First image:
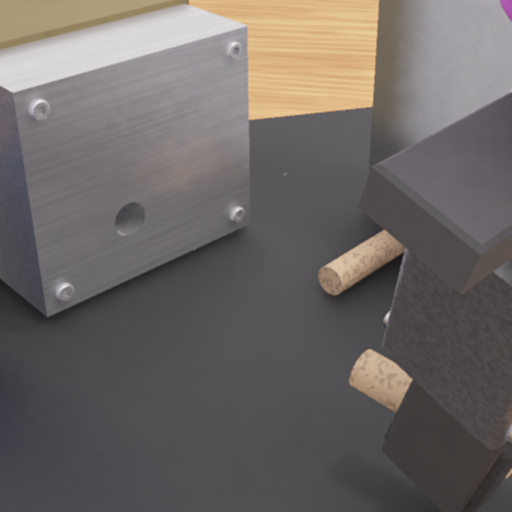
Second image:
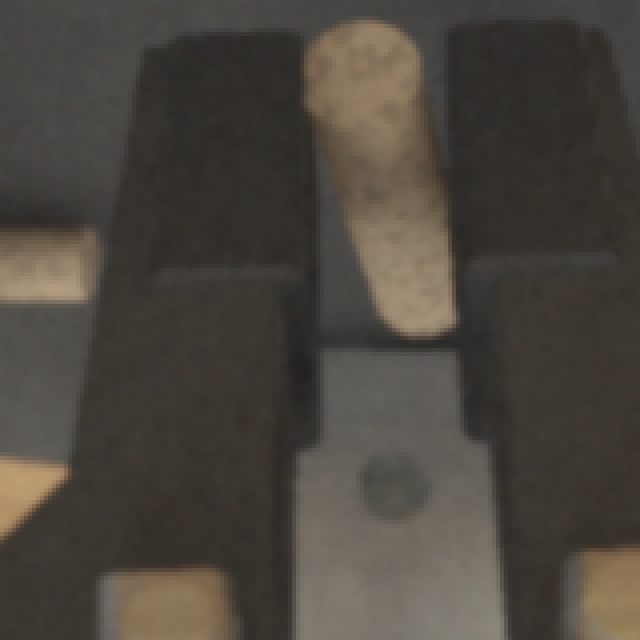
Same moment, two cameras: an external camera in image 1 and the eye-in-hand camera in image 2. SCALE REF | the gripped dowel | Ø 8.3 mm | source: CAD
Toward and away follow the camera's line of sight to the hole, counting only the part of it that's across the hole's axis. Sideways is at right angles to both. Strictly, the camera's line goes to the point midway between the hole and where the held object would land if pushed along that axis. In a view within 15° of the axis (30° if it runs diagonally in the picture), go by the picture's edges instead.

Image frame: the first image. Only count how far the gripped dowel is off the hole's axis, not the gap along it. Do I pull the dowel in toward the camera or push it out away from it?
Push it out away from the camera, 3.3 mm.
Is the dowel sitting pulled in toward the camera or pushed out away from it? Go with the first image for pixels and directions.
Pulled in toward the camera, 3.3 mm.
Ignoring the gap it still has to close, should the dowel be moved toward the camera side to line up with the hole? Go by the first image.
No
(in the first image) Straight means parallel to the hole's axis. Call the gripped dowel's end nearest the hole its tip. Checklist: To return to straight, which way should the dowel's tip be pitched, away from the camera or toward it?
The tip should be pitched 10° away from the camera.
